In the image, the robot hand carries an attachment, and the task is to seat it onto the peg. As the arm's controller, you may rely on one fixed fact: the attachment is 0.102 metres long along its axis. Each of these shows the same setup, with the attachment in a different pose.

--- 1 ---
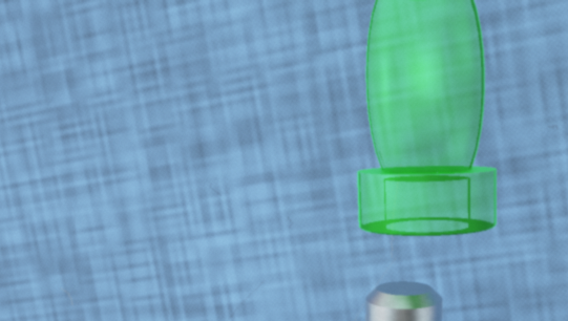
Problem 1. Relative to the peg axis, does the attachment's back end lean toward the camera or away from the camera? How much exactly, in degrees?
Away, 1°

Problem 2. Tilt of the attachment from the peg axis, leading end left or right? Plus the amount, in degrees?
Right, 2°

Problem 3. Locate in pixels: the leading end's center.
x=427, y=225

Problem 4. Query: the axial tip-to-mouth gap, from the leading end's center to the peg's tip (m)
0.0122 m

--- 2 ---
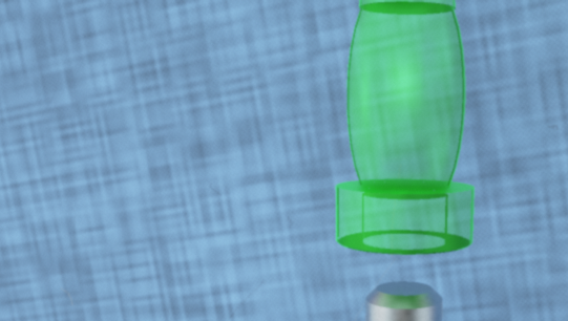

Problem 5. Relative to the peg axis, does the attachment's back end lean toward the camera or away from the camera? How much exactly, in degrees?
0°

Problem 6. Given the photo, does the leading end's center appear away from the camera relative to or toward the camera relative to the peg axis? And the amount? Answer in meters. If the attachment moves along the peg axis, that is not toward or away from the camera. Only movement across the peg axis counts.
0.0000 m

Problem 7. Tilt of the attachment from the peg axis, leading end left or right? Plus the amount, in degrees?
0°

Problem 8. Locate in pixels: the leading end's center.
x=404, y=241

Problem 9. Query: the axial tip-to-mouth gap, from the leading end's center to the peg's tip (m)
0.0092 m

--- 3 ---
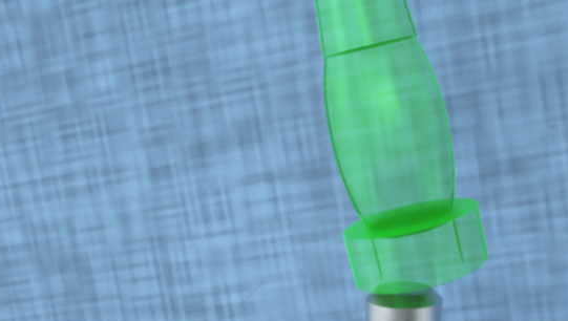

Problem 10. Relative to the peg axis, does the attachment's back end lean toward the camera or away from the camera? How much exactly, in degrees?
Toward, 3°

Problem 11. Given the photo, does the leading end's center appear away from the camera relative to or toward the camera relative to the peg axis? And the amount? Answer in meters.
Away, 0.0001 m

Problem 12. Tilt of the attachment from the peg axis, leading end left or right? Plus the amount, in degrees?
Right, 14°

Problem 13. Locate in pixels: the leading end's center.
x=422, y=269

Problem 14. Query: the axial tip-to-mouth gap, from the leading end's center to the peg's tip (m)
0.0036 m

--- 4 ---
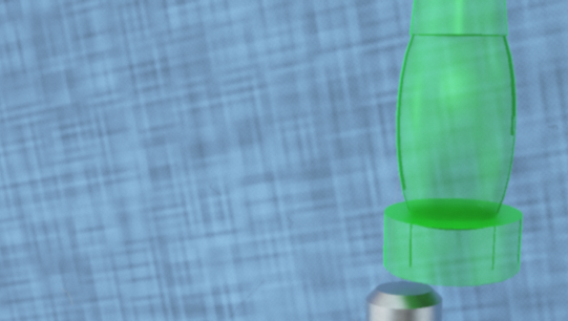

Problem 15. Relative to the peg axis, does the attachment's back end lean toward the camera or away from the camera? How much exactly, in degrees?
Toward, 4°

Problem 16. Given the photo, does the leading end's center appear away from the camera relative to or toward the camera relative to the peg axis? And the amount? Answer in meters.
Away, 0.0004 m

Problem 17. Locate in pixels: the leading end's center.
x=451, y=265

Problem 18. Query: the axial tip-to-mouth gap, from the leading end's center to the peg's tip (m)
0.0045 m
